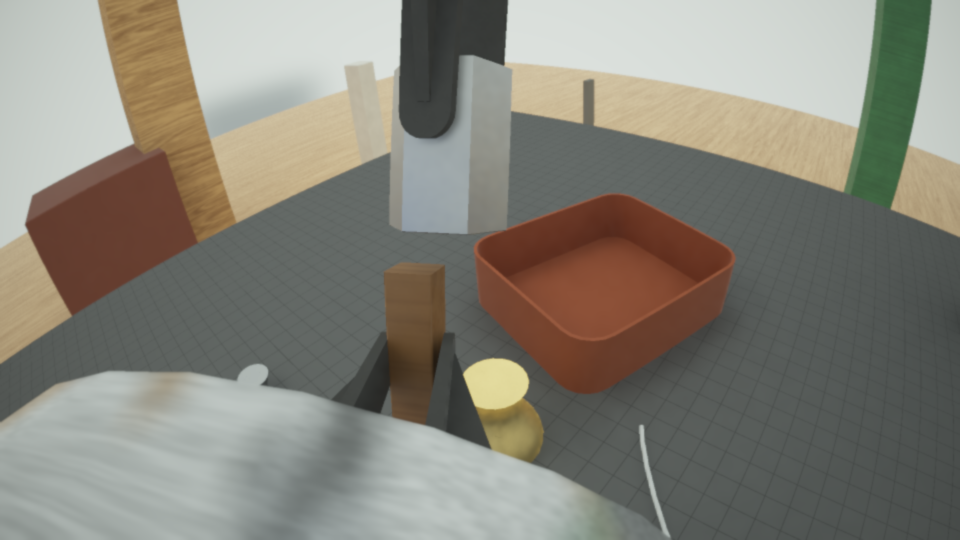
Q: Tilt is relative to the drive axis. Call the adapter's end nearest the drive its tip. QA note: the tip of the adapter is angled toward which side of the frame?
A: Left

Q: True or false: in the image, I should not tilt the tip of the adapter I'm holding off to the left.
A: True

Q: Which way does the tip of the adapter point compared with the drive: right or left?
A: Left

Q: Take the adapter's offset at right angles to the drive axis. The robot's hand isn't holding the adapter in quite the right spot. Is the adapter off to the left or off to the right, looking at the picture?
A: It's off to the right.

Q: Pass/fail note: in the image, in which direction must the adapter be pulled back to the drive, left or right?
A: Left
